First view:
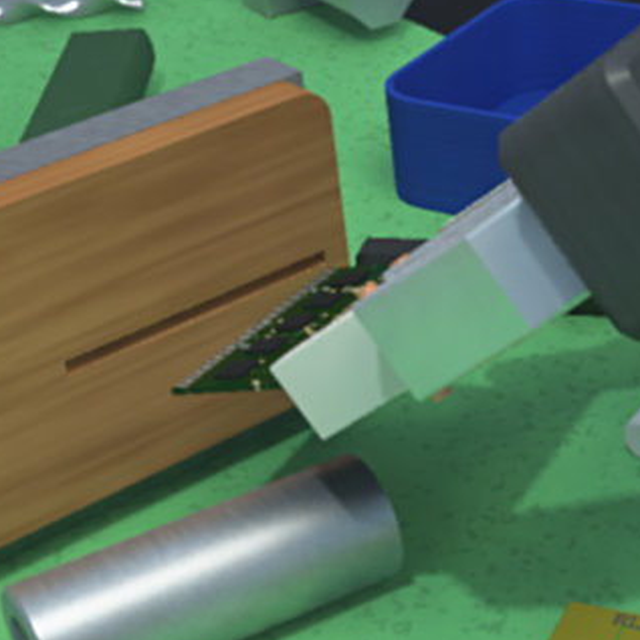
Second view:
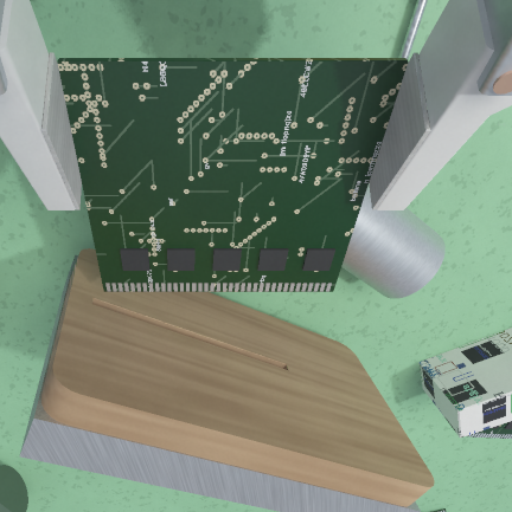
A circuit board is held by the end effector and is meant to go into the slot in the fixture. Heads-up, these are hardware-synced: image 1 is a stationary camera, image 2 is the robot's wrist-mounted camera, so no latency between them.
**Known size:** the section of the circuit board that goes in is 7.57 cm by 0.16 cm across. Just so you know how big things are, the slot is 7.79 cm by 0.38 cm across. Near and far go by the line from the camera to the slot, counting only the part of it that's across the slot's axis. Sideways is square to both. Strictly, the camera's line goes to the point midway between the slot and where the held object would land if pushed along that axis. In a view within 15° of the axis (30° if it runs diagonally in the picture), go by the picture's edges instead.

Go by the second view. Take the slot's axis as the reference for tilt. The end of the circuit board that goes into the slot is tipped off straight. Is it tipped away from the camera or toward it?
away
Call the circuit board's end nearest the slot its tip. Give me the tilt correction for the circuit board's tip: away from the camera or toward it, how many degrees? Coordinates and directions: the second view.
Toward the camera, 23°
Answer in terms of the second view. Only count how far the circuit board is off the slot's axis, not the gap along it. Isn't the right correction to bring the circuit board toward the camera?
No
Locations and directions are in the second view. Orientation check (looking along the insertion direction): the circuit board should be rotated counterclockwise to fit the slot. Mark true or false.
True
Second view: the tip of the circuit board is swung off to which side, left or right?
right
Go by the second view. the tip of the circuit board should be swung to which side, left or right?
left
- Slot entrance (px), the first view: (201, 310)
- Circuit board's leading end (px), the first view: (254, 328)
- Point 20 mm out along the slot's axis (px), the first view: (245, 337)
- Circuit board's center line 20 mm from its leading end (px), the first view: (322, 322)
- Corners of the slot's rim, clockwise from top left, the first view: (65, 362), (323, 250), (325, 263), (68, 375)
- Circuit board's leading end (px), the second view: (218, 290)
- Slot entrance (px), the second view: (198, 336)
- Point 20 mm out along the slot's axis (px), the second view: (224, 291)
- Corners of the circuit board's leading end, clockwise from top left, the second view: (109, 288), (327, 288), (328, 292), (108, 292)
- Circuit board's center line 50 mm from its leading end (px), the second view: (227, 139)
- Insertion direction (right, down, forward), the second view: [-0.43, 0.74, 0.51]
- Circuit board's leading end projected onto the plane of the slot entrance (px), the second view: (191, 337)
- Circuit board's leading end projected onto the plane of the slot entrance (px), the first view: (208, 300)
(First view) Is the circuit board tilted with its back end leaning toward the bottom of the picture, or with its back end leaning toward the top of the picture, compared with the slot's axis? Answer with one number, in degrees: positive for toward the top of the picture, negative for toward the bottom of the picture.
29
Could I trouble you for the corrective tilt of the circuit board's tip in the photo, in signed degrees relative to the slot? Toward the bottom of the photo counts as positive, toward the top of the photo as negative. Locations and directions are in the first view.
-29°
